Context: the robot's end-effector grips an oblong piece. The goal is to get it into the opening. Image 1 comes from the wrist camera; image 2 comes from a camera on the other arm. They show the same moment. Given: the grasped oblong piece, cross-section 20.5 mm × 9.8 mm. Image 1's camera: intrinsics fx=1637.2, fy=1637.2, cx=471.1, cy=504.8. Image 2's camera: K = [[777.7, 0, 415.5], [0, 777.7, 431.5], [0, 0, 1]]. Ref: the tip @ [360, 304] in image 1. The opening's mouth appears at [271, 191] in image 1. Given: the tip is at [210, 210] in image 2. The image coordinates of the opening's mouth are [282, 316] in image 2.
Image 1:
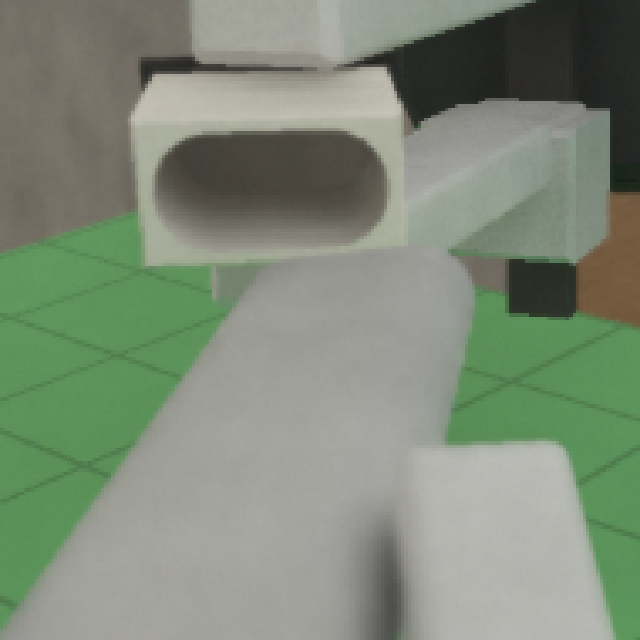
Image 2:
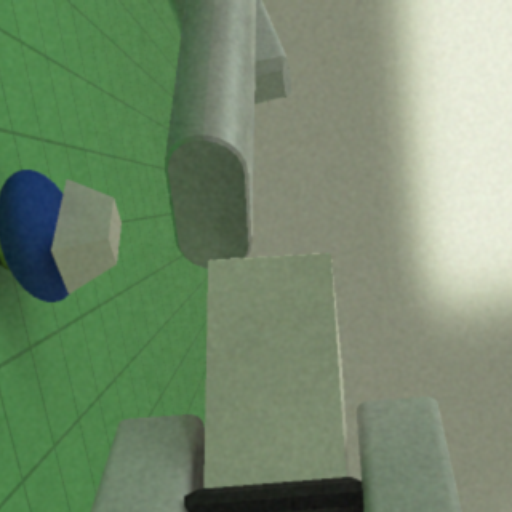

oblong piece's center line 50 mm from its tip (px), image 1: [251, 537]
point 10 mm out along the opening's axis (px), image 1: [270, 215]
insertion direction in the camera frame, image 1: [-0.10, -0.38, 0.92]
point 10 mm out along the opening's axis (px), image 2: [280, 254]
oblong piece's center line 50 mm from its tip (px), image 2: [223, 14]
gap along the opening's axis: 12 mm
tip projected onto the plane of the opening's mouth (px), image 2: [209, 284]
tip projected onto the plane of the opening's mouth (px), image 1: [355, 270]
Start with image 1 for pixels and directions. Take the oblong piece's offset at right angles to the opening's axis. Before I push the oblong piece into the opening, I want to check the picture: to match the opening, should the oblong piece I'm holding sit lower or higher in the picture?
higher
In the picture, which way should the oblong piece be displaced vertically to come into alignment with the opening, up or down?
Up
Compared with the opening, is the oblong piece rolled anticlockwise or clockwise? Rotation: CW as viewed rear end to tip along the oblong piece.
anticlockwise
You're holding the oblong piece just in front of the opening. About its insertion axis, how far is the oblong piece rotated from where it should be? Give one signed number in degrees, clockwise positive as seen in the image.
-6°
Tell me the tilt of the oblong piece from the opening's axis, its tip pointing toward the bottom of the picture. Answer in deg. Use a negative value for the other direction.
0
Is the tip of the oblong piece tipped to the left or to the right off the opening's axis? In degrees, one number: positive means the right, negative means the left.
10
